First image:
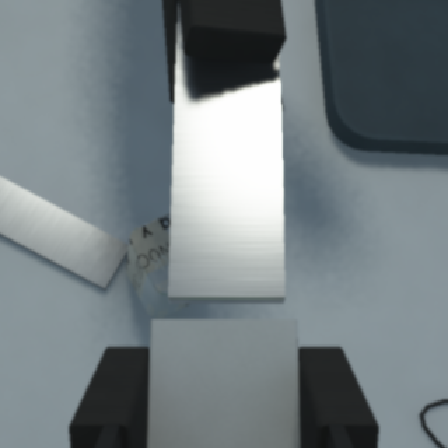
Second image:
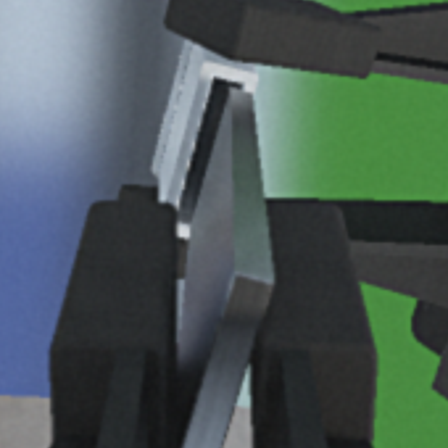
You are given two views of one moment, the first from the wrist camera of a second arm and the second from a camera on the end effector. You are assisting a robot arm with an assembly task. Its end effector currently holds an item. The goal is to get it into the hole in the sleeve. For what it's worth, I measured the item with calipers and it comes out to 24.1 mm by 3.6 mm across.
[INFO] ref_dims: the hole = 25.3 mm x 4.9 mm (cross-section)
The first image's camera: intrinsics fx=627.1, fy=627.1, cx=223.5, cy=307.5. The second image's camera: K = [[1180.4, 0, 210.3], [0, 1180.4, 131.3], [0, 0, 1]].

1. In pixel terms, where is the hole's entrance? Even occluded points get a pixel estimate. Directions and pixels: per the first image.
[224, 324]

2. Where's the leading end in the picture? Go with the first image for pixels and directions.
[226, 301]

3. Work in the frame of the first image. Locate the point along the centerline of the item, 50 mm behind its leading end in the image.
[227, 97]

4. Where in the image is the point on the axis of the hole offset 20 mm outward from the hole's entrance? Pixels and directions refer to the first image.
[223, 234]

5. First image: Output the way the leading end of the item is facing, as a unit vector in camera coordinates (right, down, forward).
[-0.01, 0.95, -0.30]

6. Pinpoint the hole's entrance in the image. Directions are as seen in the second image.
[207, 154]

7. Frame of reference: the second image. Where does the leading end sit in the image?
[221, 161]

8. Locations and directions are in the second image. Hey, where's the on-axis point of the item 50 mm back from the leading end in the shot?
[219, 265]

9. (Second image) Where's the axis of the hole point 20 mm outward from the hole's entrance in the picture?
[212, 189]

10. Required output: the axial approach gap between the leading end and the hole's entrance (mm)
4.5 mm

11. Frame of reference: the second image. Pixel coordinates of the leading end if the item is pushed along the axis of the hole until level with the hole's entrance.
[219, 153]

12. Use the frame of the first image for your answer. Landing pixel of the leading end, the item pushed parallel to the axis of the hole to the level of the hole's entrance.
[226, 322]

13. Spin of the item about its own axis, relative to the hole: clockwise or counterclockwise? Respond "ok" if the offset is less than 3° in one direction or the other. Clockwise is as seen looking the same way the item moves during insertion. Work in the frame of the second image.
ok

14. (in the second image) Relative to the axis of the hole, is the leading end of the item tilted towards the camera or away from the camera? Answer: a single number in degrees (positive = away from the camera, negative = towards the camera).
1

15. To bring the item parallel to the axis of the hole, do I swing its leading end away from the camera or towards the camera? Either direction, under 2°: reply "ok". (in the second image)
ok

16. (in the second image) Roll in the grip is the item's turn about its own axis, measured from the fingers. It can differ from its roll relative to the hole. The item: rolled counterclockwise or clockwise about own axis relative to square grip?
Clockwise

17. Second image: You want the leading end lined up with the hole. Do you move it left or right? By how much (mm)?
Left, 1.9 mm

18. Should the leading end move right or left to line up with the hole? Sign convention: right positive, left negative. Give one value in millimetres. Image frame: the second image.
-1.9

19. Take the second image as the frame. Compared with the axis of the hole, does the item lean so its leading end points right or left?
Right

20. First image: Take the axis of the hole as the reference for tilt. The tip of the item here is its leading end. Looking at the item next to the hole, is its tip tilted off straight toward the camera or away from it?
Its tip is tilted off toward the camera.
